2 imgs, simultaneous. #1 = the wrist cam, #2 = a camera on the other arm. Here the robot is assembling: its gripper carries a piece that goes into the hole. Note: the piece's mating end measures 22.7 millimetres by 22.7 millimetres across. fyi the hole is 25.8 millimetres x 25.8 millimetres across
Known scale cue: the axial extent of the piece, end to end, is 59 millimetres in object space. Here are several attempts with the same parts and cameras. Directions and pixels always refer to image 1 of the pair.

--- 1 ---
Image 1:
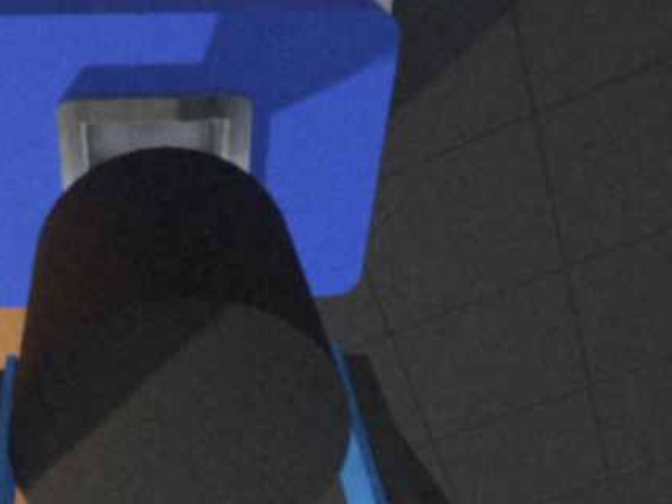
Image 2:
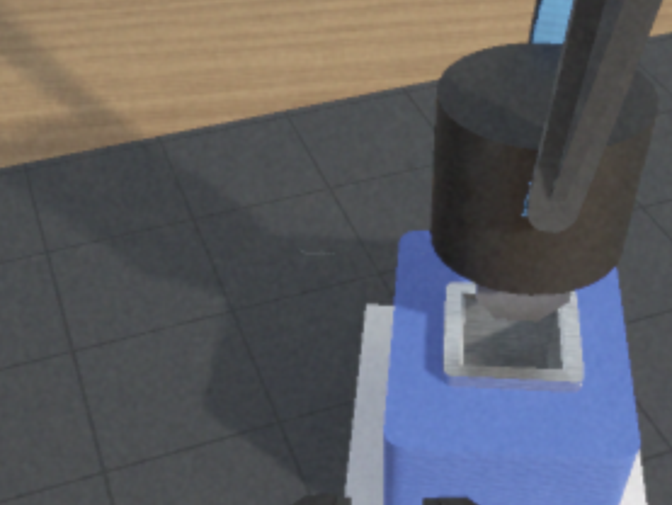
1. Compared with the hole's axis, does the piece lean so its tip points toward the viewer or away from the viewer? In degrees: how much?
0°
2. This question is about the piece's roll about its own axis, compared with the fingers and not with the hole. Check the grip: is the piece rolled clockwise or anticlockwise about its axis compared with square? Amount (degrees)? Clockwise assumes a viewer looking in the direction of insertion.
0°
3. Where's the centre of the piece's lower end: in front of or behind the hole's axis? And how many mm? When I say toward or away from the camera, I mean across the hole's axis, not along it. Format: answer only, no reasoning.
0.0 mm
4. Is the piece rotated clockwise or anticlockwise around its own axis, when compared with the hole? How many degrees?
0°
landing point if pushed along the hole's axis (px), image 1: (155, 186)

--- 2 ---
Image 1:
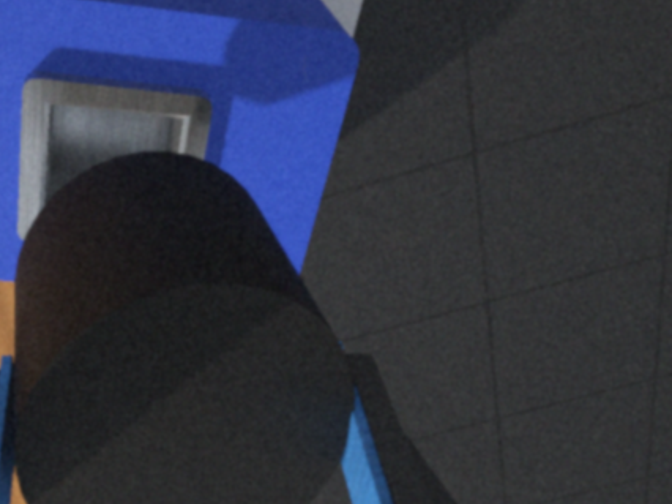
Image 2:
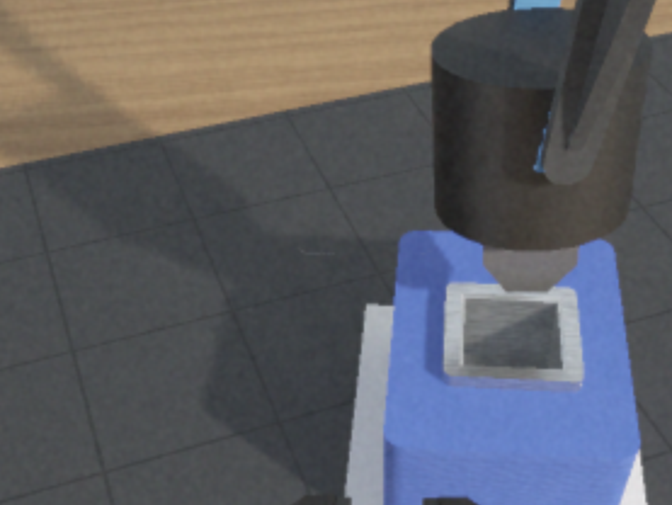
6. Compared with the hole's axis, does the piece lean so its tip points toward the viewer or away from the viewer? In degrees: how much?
away, 3°
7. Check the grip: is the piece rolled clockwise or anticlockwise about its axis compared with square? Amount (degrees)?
clockwise, 9°
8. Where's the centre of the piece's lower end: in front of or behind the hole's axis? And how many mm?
behind, 2.6 mm
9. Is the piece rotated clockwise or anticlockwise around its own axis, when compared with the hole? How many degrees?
clockwise, 1°
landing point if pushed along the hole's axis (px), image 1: (128, 184)

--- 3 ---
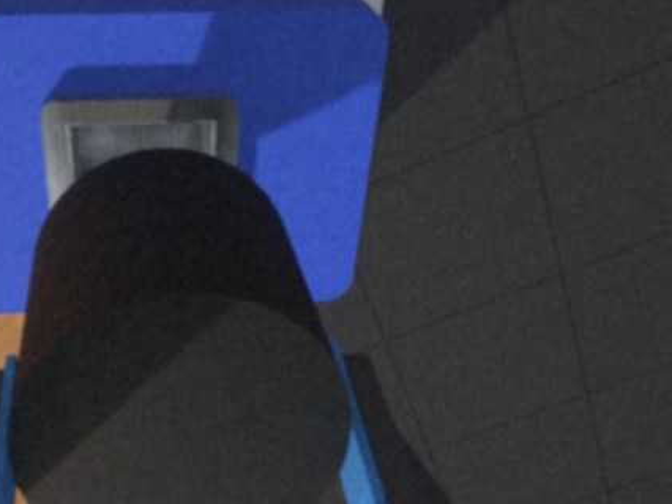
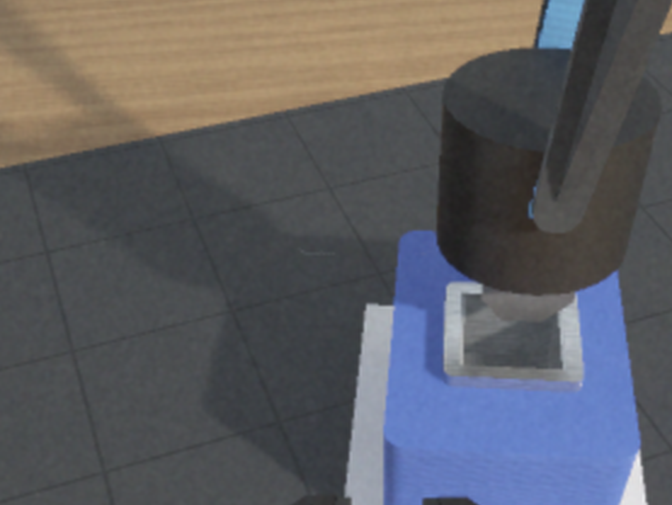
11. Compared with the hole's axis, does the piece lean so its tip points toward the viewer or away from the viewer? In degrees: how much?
0°
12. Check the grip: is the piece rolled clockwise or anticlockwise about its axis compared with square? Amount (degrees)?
0°
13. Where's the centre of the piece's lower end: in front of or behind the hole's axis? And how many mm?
behind, 1.7 mm
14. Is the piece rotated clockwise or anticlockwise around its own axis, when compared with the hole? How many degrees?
0°
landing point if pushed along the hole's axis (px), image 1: (154, 196)

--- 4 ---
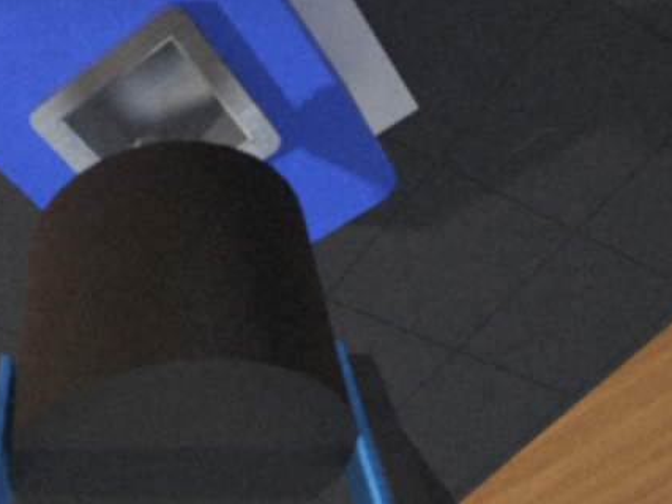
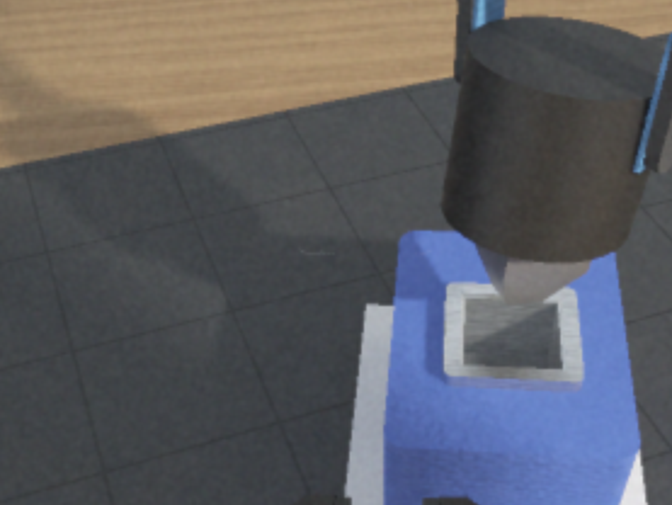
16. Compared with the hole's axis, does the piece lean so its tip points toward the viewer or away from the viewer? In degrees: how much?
toward, 9°
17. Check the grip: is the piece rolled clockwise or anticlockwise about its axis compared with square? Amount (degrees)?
clockwise, 31°
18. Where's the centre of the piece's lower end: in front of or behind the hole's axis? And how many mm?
in front, 0.9 mm
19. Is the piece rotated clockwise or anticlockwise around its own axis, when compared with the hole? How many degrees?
anticlockwise, 22°
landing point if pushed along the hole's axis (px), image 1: (157, 128)
